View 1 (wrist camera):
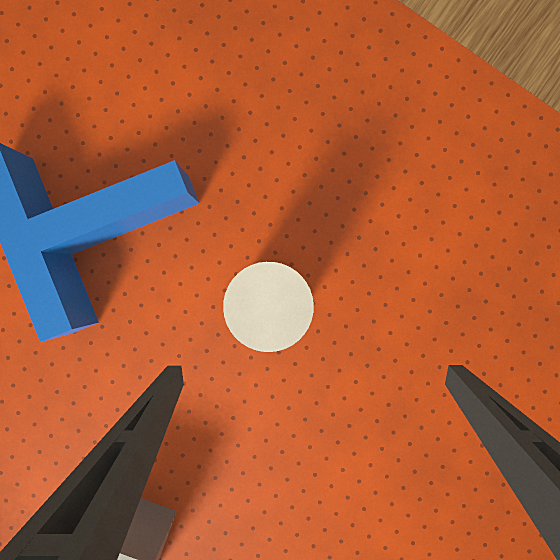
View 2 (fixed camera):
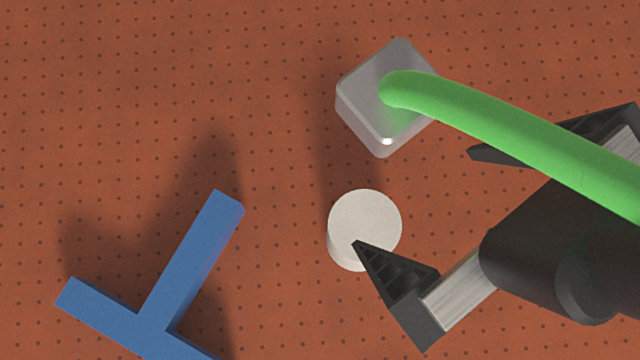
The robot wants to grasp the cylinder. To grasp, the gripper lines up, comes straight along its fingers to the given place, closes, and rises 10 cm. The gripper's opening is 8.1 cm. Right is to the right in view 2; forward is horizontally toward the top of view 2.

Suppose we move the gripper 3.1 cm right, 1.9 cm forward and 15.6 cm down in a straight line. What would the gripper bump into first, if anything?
The cylinder
